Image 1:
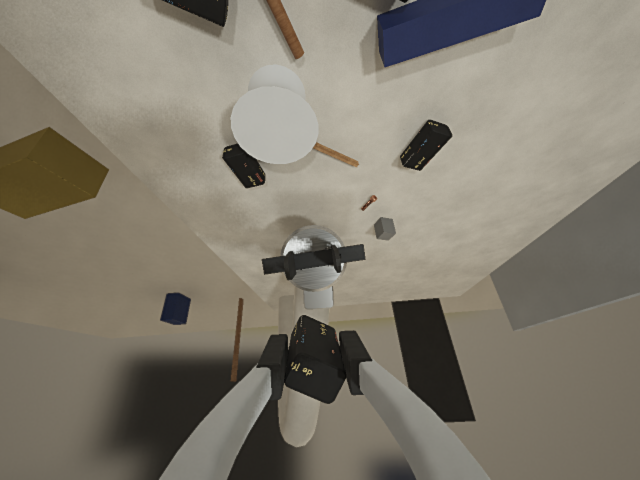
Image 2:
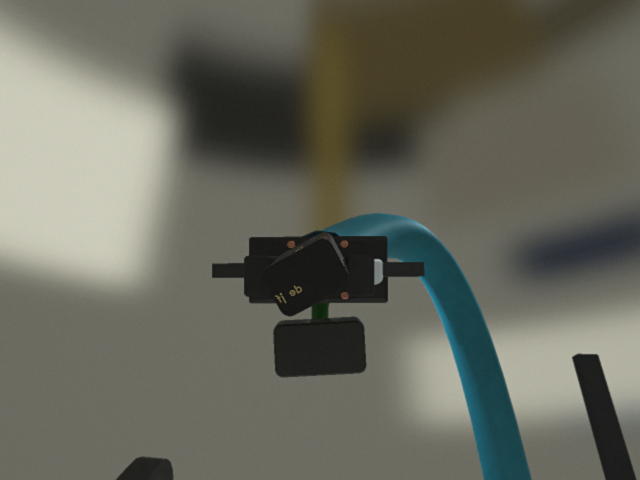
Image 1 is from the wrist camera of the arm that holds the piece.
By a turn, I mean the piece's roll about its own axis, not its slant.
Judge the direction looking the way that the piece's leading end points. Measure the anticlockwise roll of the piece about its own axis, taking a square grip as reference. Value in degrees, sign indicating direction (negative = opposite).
-28
